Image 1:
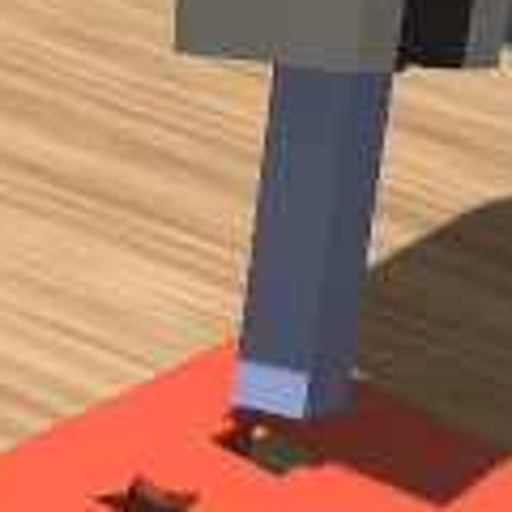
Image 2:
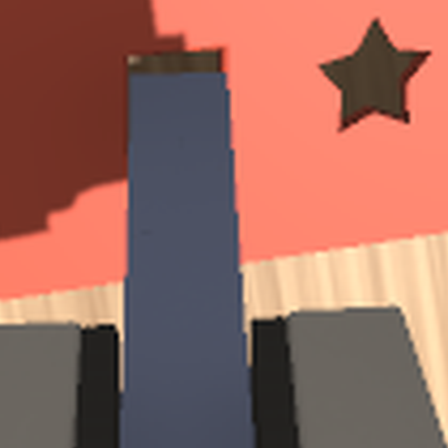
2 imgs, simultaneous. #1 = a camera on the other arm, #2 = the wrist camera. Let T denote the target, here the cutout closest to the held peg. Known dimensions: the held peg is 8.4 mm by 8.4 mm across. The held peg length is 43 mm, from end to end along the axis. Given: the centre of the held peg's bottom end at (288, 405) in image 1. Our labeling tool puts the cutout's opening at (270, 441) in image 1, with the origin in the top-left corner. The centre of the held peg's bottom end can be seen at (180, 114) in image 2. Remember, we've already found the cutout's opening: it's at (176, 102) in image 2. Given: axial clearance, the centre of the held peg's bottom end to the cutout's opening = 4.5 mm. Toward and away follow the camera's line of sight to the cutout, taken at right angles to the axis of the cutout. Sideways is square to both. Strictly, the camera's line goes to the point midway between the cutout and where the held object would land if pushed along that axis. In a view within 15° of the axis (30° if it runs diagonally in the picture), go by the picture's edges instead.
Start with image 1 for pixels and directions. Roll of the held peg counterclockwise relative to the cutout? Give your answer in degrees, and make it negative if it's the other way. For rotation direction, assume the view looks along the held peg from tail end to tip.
3
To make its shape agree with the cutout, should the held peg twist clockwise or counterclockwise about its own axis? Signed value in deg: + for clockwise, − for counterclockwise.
3
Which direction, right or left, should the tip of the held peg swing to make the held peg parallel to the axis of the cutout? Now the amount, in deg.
4° left
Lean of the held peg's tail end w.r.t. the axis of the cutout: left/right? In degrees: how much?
4° left
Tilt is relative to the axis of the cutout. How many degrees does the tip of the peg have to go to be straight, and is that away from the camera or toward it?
18°, away from the camera
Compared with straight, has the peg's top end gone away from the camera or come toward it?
Away
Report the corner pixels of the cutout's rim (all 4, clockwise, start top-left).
(210, 438), (262, 410), (330, 445), (278, 474)
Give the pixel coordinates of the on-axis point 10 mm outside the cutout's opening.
(288, 357)
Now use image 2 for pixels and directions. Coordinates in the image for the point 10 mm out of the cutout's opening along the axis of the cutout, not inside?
(203, 150)
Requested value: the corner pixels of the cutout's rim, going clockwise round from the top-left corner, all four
(128, 60), (223, 49), (223, 142), (128, 155)
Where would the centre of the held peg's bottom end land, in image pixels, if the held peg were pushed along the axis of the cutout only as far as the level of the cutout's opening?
(168, 94)
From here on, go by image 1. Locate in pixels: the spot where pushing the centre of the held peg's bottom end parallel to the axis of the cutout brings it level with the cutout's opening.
(280, 442)
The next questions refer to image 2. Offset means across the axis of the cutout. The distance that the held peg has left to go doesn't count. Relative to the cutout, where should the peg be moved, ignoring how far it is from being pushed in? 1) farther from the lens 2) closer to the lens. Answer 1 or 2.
1
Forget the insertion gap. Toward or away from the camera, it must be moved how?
Away from the camera
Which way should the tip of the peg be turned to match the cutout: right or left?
Left
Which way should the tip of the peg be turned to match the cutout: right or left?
Left
